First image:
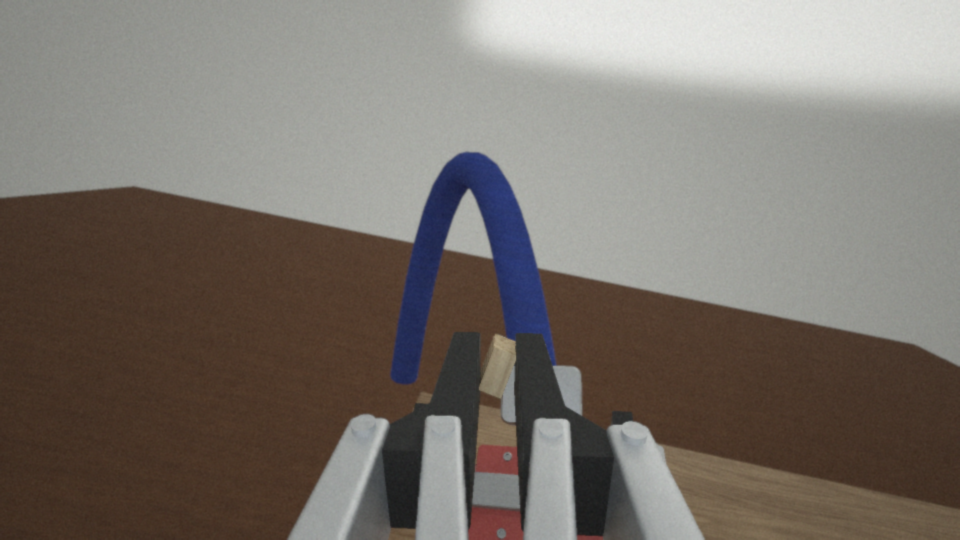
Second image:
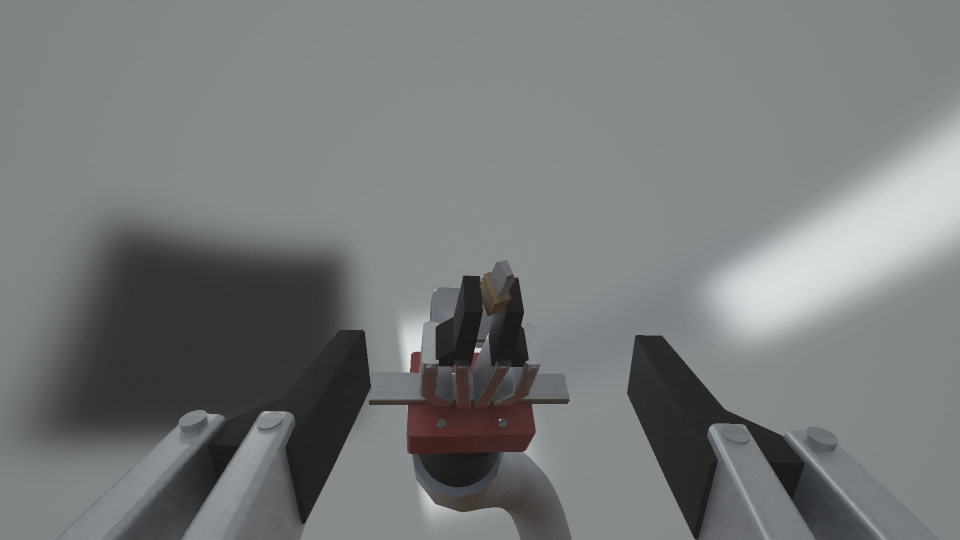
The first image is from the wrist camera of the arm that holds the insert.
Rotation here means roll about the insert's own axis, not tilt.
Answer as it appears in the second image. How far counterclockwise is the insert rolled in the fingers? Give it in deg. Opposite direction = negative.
+20

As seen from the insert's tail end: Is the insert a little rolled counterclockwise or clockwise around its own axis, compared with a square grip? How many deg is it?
Clockwise, 20 degrees

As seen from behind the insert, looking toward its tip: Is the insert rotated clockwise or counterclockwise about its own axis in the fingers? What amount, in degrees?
Clockwise, 20 degrees
